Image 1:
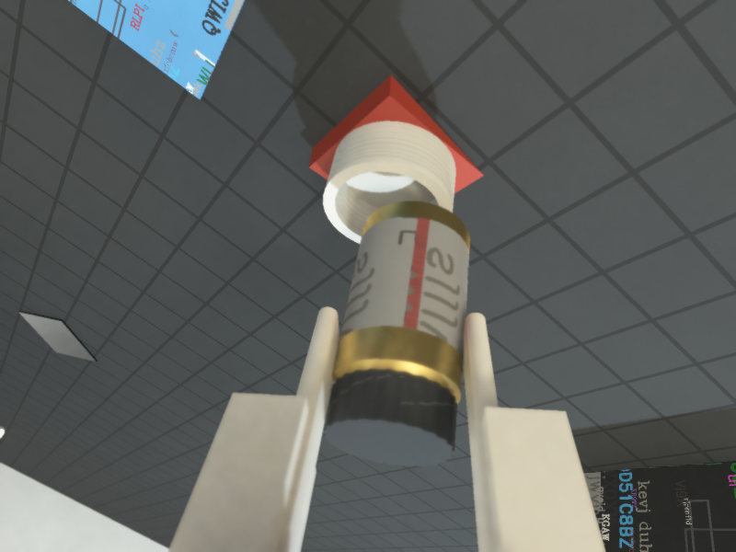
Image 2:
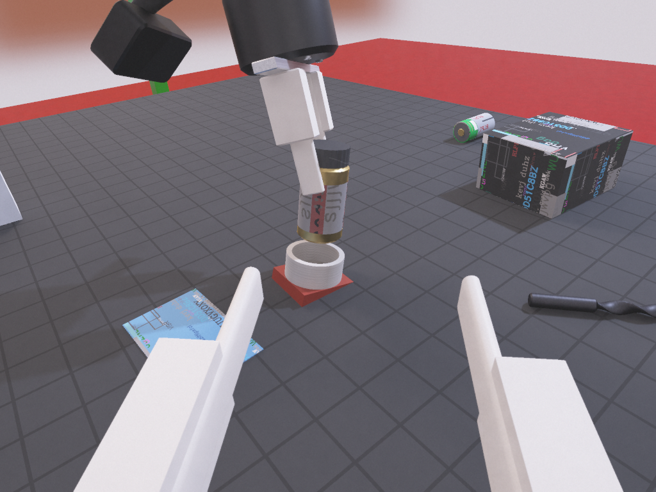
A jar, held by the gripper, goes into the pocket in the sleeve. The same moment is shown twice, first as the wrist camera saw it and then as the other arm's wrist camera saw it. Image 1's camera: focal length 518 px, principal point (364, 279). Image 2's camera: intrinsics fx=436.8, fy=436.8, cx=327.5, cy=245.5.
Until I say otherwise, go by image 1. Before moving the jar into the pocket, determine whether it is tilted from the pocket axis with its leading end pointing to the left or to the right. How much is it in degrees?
0.0°
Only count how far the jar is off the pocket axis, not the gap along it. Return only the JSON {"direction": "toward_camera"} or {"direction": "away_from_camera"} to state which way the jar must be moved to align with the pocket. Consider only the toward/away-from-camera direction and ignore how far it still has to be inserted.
{"direction": "away_from_camera"}
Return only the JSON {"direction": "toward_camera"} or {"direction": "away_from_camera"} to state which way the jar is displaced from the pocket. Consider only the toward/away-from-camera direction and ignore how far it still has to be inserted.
{"direction": "toward_camera"}
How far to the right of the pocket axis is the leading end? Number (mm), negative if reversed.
10.3
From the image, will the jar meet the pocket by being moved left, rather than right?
Yes
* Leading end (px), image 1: (416, 233)
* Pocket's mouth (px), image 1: (386, 211)
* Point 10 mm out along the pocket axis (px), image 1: (382, 234)
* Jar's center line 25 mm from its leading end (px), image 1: (407, 300)
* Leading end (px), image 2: (319, 235)
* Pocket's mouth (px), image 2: (315, 252)
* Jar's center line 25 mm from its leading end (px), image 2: (322, 202)
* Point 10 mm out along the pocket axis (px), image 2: (317, 239)
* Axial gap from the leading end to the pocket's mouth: 9.0 mm
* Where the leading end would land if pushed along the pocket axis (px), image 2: (318, 246)
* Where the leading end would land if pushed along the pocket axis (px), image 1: (419, 212)
